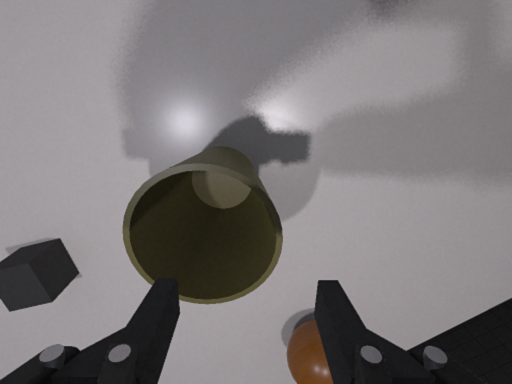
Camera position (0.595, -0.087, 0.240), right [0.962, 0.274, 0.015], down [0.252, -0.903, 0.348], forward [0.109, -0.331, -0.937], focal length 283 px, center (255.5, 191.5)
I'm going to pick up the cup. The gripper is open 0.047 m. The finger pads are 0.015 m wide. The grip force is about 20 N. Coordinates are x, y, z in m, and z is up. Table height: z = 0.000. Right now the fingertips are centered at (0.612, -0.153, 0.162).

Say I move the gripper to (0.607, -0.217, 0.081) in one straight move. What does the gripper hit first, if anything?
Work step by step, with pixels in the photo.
Path of the gripper's tip: (247, 297) to (217, 286)
Height above the table: 0.162 m to 0.081 m
After 0.070 m, a finger hits the cup at (264, 278).
Answer: The cup

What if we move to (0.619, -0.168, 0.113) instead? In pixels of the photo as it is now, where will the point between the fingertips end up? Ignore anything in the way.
(254, 258)

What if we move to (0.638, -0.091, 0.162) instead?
(397, 145)

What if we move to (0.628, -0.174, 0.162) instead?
(274, 350)
